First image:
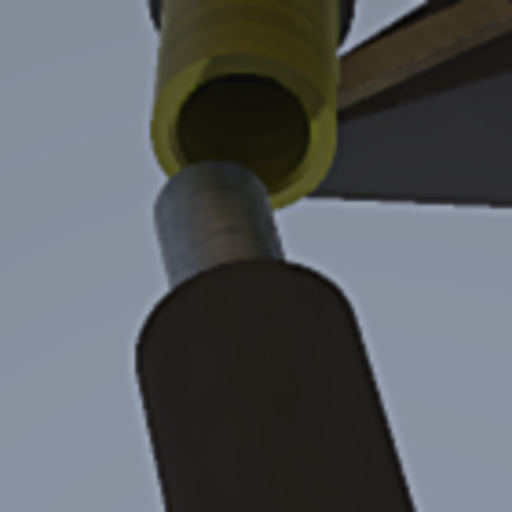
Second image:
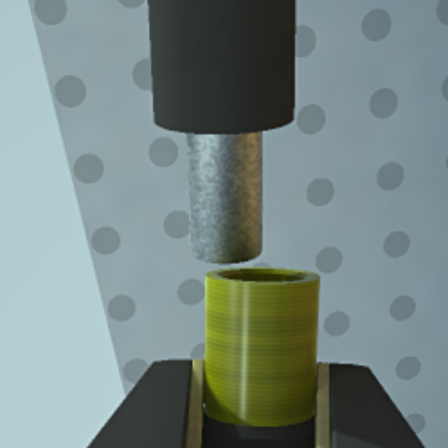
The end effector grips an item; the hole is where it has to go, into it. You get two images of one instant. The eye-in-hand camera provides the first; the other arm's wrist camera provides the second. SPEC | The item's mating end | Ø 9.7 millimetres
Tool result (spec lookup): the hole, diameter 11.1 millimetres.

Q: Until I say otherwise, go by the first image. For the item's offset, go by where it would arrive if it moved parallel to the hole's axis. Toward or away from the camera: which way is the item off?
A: Away from the camera

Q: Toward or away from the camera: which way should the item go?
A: Toward the camera

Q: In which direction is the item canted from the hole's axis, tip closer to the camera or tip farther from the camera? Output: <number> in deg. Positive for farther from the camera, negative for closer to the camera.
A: 0

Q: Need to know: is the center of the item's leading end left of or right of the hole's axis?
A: Left

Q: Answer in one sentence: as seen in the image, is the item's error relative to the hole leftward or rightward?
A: Its error is leftward.

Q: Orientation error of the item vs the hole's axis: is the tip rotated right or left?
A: Left

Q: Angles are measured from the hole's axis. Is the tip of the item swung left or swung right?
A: It's swung left.
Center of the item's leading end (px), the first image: (210, 207)
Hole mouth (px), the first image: (243, 136)
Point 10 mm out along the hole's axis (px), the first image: (238, 213)
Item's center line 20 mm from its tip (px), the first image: (252, 370)
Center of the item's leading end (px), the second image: (226, 252)
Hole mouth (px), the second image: (262, 275)
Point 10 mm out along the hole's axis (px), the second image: (265, 198)
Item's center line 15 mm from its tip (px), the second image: (224, 140)
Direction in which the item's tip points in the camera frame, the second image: [0.03, 0.88, 0.47]
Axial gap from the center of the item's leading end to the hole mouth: 0.0025 m
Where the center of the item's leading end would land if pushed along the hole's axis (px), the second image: (226, 271)
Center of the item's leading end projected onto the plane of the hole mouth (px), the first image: (211, 189)

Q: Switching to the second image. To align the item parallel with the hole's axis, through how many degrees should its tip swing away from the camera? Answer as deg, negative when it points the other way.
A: -12

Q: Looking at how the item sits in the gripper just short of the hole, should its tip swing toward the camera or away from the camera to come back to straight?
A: Its tip should swing 12° toward the camera.
